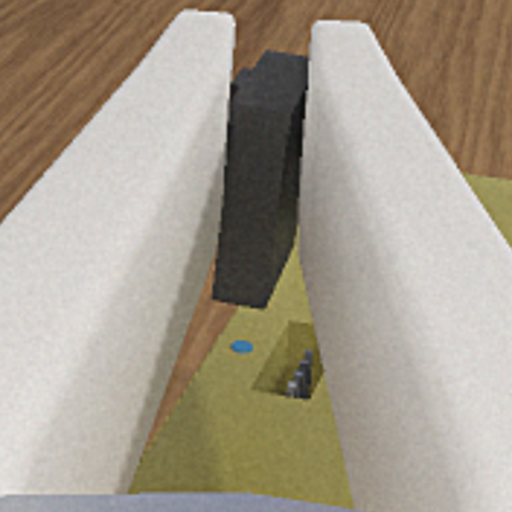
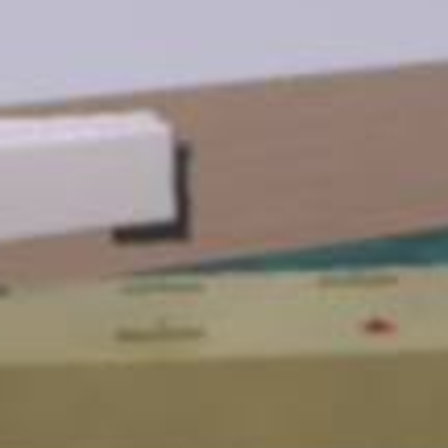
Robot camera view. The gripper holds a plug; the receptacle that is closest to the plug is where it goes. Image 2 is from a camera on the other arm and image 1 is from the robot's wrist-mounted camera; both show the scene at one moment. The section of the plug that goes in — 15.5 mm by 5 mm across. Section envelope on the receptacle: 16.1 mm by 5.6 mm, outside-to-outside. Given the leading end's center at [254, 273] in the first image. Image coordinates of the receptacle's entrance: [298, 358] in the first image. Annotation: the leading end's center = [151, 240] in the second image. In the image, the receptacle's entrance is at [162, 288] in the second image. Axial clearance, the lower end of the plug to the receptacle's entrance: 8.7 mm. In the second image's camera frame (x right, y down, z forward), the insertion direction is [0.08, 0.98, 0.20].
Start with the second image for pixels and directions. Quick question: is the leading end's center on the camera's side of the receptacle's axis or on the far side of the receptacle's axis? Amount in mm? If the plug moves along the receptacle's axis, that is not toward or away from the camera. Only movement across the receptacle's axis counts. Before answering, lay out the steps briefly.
The second image: leading end at [151, 240], receptacle at [162, 288]
The first image: leading end at [254, 273], receptacle at [298, 358]
Let g be the gap along the axis, d the offset away from the second image's camera, and s the offset to the right in the second image
s ≈ -1.8 mm
In the second image it looks 9.6 mm out along the axis: 0.96 g + 0.3 d = 9.6
In the first image it looks -4.8 mm across the axis (right is positive): -0.99 d + 0.16 s = -4.8
Solving: g = 8.6 mm, d = 4.6 mm
=> 4.6 mm to the far side
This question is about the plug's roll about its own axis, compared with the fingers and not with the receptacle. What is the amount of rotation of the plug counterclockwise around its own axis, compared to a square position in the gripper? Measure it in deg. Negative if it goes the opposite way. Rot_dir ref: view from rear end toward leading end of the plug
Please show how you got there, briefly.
Across its leading end, its midline runs from [113, 242] to [190, 237]
Square in the fingers, that would run from [113, 244] to [189, 235]
So it's rolled about 9° clockwise
=> -9
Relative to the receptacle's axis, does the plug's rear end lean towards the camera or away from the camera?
towards
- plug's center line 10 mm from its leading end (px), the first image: [266, 173]
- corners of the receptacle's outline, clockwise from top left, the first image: [289, 320], [344, 329], [309, 400], [249, 390]
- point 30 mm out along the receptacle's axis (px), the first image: [322, 56]
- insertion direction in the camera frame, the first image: [-0.07, 0.97, 0.22]
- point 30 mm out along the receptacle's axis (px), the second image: [157, 139]
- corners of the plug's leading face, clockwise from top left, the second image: [112, 238], [190, 234], [191, 241], [113, 246]
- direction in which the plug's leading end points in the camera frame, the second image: [0.10, 0.96, 0.25]
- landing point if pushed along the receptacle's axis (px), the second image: [153, 281]
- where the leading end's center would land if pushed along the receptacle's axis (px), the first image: [248, 359]
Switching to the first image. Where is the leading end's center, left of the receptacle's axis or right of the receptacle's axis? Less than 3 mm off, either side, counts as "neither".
left
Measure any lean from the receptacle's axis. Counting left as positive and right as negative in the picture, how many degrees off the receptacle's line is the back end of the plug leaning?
-3°
